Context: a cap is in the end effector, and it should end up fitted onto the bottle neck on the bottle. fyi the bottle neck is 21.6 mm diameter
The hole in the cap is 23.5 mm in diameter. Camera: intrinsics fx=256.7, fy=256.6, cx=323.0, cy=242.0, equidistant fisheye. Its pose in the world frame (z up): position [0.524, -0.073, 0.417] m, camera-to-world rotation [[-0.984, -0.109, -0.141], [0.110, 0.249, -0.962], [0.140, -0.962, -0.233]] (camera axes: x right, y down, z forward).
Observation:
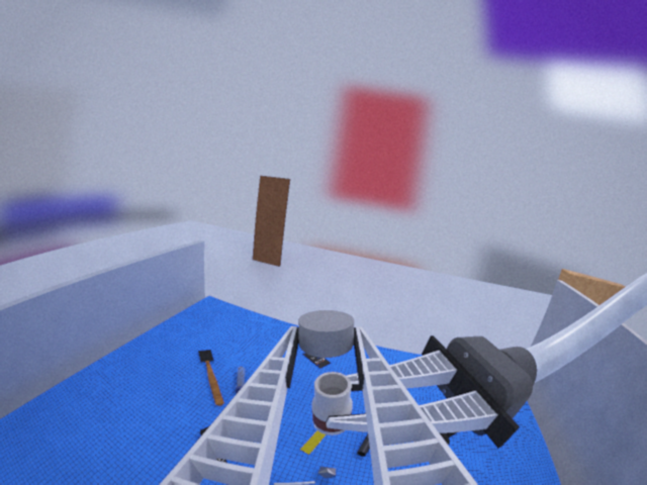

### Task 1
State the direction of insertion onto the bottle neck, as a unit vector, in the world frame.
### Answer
[-0.15, -0.03, -0.99]
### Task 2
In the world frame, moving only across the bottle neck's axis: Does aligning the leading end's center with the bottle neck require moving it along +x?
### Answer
no
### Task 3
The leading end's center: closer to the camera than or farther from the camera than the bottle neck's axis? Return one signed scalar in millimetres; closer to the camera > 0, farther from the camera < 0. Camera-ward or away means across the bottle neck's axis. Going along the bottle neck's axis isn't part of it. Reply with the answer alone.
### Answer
-0.1
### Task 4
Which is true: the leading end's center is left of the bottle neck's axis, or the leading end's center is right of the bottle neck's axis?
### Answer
left
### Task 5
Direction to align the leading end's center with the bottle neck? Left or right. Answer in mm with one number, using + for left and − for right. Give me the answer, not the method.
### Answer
-3.9
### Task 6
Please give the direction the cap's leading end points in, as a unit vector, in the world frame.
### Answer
[-0.12, 0.15, -0.98]
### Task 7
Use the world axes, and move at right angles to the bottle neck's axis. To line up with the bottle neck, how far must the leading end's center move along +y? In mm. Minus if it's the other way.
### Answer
0.6
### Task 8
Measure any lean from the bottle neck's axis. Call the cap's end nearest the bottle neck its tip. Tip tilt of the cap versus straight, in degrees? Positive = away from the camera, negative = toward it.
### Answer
-11°
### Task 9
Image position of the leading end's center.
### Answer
(326, 344)
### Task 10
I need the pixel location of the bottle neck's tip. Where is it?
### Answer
(332, 384)
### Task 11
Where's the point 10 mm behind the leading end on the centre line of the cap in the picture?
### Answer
(326, 327)
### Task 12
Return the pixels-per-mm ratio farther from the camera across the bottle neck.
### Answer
1.2
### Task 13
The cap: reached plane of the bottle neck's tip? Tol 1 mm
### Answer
no
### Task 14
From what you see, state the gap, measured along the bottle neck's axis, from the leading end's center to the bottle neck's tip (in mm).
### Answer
30.9 mm
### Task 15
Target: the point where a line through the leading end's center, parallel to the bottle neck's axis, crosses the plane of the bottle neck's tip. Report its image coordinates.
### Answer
(326, 383)
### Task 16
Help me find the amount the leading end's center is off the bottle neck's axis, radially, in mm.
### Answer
3.9 mm
